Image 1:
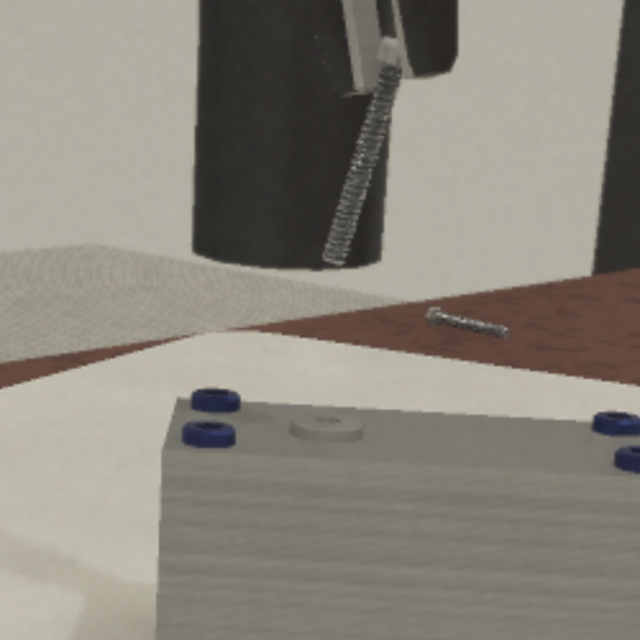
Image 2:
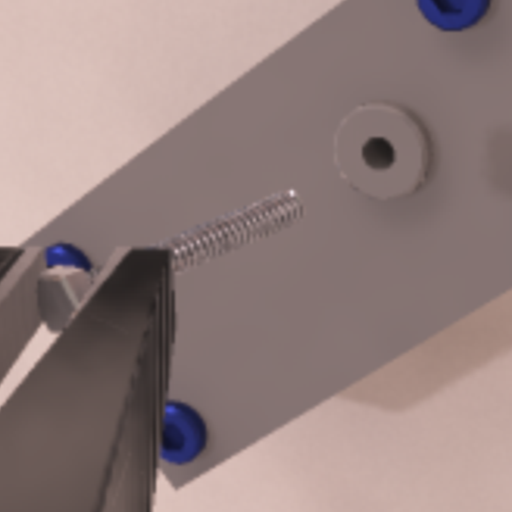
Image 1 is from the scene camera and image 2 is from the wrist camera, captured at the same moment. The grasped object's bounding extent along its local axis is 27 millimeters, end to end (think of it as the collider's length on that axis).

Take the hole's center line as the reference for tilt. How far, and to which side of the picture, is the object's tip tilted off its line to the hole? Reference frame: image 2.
16.4° to the right
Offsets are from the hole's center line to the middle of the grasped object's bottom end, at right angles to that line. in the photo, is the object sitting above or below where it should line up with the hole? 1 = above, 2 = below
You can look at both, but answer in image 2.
1
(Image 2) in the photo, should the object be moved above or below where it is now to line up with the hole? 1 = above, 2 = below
2
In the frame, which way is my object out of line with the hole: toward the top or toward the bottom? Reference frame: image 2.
top
